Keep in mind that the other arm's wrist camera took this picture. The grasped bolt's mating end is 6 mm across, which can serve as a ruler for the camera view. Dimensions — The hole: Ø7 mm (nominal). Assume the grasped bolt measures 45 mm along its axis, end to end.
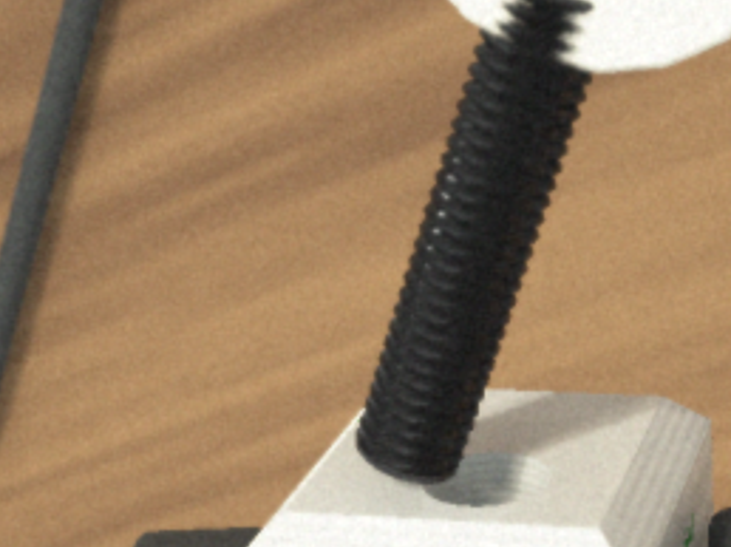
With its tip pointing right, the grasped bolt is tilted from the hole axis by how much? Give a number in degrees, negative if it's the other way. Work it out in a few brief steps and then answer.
Tip at [406, 455]
20 mm back along its center line: [516, 117]
If it were straight, that would be at [370, 87]
The difference has a component of 142.0 px right
At about 20.31 px/mm, that's 142.0 / 20.31 = 7.0 mm
Its back end leans asin(7.0 / 20) = 20° that way, so its tip points left
Answer: -20
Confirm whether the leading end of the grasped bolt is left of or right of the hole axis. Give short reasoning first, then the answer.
Tip at [406, 455], hole at [486, 478]
Gap along the axis ≈ 1.2 mm
Pushed straight in, it lands at [407, 475]
Its miss has a component of 78.2 px left
Scale that way ≈ 18.54 px/mm
Offset = 78.2 / 18.54 = 4.2 mm
Answer: left
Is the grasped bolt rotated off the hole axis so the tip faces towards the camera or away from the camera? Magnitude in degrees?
7° away
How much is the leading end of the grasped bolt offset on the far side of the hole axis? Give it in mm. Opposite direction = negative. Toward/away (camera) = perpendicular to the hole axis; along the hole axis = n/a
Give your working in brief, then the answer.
Tip at [406, 455], hole at [486, 478]
Gap along the axis ≈ 1.2 mm
Pushed straight in, it lands at [407, 475]
Its miss has a component of 10.0 px away from the camera
Scale that way ≈ 7.57 px/mm
Offset = 10.0 / 7.57 = 1.3 mm
Answer: 1.3
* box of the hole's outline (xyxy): [421, 452, 551, 506]
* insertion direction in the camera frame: [0.05, 0.90, 0.44]
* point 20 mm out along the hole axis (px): [458, 110]
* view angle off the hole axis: 66°
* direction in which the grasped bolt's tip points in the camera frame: [-0.32, 0.81, 0.49]
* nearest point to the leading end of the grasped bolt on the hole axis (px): [485, 459]
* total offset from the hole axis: 4.4 mm
